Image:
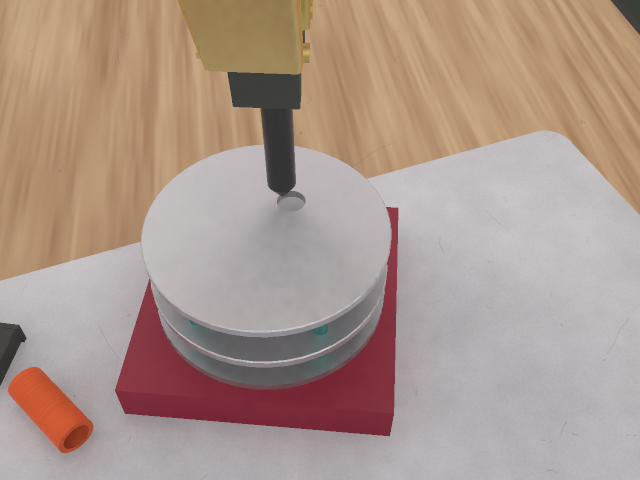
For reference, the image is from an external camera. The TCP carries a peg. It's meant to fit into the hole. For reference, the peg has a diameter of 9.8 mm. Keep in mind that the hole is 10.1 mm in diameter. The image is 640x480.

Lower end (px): x=282, y=194
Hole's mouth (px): x=291, y=201
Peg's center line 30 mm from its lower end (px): x=277, y=127
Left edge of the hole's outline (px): x=276, y=201
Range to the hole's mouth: 24.7 cm
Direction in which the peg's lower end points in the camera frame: [0.01, 0.64, 0.77]
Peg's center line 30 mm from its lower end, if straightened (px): x=279, y=127
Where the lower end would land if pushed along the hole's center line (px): x=282, y=200
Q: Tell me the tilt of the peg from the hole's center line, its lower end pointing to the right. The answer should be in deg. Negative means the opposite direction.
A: 1
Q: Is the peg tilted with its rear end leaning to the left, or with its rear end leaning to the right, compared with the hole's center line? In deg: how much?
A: Left, 1°
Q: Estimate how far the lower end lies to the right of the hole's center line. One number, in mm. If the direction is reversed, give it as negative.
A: -2.9
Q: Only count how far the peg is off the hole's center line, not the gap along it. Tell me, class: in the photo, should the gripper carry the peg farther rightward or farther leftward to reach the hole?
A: It should carry it farther rightward.
